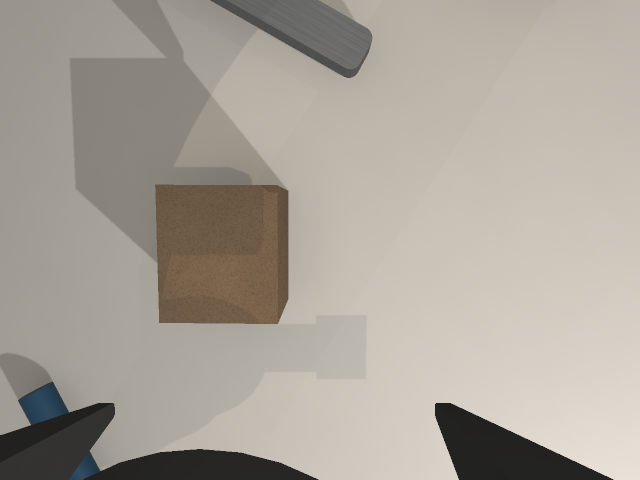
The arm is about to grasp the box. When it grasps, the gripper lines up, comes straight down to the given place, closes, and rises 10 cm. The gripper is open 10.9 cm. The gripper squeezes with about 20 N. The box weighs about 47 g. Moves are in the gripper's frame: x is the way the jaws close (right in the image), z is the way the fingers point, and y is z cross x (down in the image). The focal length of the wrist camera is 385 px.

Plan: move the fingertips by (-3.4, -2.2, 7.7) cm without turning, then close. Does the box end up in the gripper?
Yes
